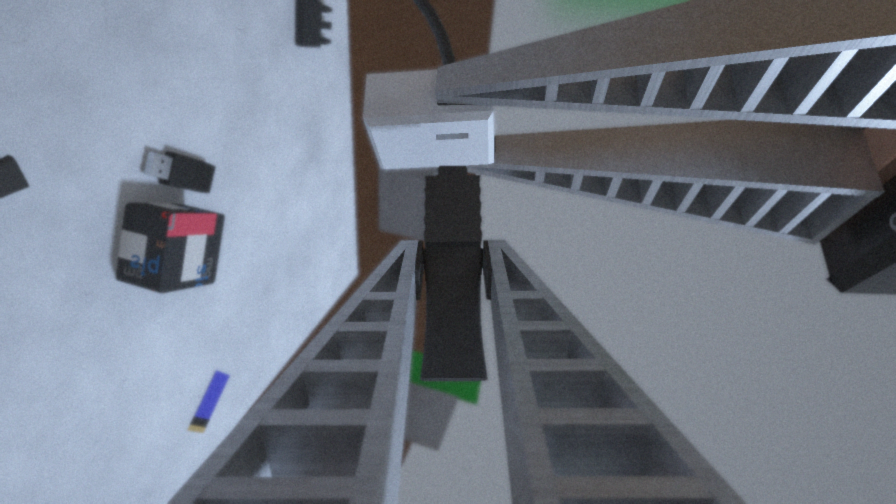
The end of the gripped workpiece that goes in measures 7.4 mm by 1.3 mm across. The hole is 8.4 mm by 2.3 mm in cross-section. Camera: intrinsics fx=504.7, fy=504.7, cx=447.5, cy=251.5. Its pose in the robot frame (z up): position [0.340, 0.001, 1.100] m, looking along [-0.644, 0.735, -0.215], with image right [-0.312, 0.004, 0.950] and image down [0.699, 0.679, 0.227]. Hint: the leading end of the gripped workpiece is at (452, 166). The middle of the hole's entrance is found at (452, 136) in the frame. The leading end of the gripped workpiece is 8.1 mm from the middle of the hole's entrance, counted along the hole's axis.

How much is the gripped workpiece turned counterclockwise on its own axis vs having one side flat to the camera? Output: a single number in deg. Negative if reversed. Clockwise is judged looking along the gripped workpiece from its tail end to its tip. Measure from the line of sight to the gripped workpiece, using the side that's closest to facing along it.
0
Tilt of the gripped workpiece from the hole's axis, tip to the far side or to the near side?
Near side
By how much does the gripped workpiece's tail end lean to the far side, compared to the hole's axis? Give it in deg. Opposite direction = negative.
2
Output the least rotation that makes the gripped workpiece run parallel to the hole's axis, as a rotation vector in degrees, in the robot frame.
[1, 0, -2]
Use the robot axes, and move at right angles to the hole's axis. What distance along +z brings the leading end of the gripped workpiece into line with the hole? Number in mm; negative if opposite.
0
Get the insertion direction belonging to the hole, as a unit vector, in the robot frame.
[-0.91, -0.30, -0.30]
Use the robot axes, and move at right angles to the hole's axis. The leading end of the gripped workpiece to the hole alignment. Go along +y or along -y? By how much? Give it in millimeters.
-y, 2 mm
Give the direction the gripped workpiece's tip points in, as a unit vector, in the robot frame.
[-0.89, -0.34, -0.30]
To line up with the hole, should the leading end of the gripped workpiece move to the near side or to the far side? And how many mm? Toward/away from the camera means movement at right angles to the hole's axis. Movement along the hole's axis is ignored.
Near side, 2 mm
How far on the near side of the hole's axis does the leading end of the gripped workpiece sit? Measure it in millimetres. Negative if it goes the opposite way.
-2
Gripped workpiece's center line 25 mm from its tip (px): (453, 258)
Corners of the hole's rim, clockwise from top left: (435, 134), (468, 132), (468, 138), (436, 140)
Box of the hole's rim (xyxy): [435, 132, 468, 140]
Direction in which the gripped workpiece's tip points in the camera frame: [0.00, -0.92, 0.39]
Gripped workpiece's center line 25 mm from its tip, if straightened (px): (453, 256)
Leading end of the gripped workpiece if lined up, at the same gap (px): (452, 162)
